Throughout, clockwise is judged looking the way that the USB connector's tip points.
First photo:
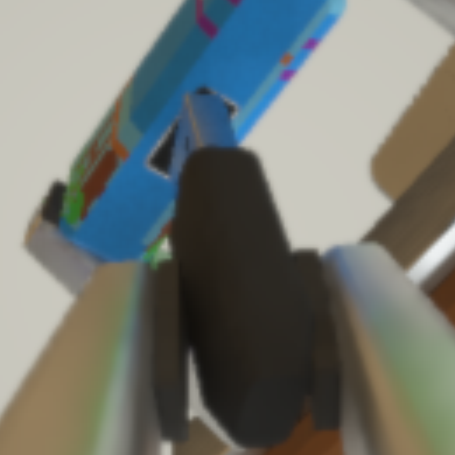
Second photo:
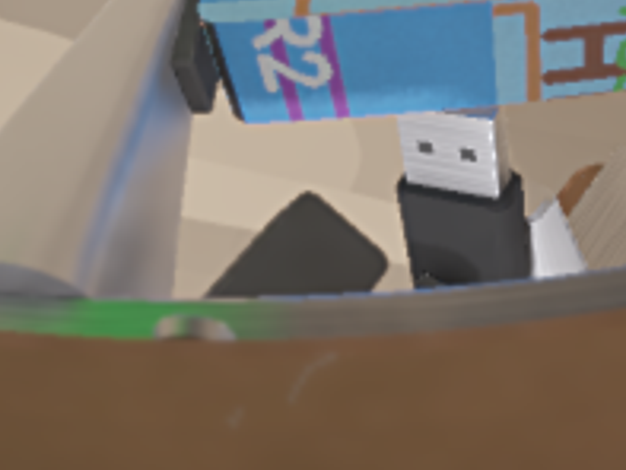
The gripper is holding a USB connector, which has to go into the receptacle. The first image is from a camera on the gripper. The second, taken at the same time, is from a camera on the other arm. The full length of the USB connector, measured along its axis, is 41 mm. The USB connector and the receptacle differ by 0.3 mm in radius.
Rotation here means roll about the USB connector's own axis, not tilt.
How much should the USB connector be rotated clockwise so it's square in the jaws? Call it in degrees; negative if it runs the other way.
-15

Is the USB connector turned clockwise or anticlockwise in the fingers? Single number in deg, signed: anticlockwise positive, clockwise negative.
-15
